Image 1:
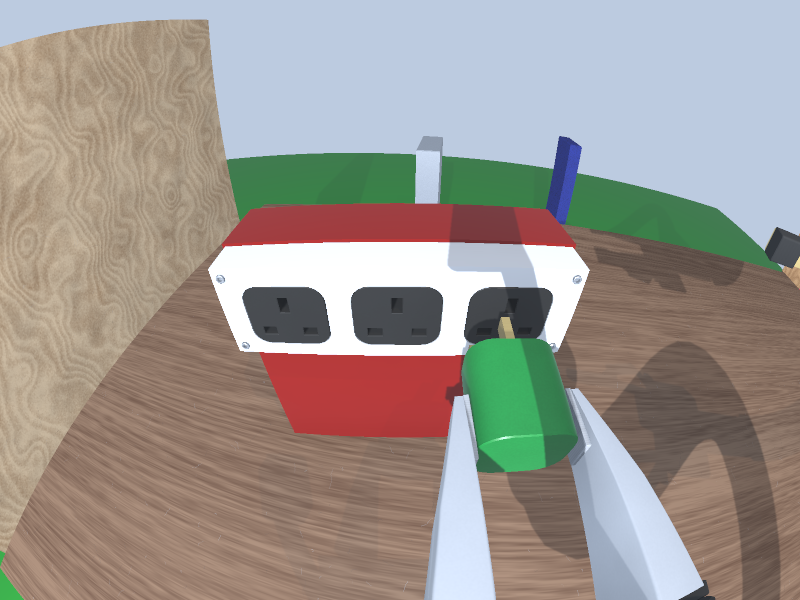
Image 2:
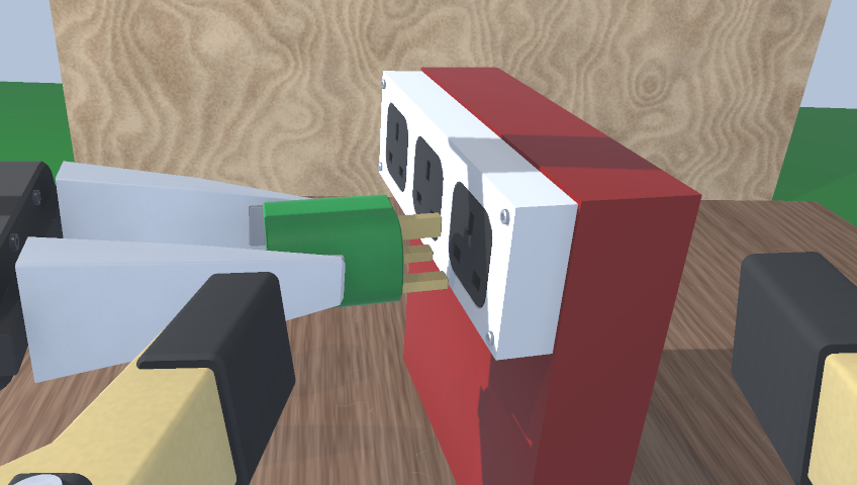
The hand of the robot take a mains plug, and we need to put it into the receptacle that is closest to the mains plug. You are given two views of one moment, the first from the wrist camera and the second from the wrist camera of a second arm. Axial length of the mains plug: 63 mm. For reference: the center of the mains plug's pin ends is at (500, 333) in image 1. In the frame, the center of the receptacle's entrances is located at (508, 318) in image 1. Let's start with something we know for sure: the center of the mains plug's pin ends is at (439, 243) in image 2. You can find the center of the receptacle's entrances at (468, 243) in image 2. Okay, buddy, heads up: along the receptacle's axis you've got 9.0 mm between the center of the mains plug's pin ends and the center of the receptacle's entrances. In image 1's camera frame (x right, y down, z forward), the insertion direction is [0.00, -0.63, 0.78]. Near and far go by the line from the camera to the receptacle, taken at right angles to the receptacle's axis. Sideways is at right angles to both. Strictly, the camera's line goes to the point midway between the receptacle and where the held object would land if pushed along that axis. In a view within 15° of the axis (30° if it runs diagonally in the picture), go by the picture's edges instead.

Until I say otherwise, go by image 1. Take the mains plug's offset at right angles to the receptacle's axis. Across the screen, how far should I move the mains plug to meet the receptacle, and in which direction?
6.3 mm to the right
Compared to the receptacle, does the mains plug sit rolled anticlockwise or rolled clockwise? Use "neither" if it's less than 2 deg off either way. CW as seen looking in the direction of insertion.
neither
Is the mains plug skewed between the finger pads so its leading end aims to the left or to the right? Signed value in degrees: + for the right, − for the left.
2
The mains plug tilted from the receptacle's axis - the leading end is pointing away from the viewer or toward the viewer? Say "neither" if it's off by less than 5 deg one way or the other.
neither
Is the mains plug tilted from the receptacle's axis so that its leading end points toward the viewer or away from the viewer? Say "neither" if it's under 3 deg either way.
neither
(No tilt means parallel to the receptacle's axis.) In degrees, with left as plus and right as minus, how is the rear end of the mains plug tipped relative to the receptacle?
+3°
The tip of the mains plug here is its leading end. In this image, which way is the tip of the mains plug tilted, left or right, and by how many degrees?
Right, 3 degrees
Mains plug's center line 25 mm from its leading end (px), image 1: (509, 375)
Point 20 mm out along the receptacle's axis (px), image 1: (518, 347)
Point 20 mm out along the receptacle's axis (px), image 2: (415, 247)
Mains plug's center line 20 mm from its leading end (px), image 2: (386, 247)
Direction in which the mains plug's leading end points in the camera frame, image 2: [0.97, -0.08, 0.23]
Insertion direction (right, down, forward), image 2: [0.96, -0.06, 0.28]
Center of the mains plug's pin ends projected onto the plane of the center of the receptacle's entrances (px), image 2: (462, 241)
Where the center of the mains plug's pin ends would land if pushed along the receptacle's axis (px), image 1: (496, 321)
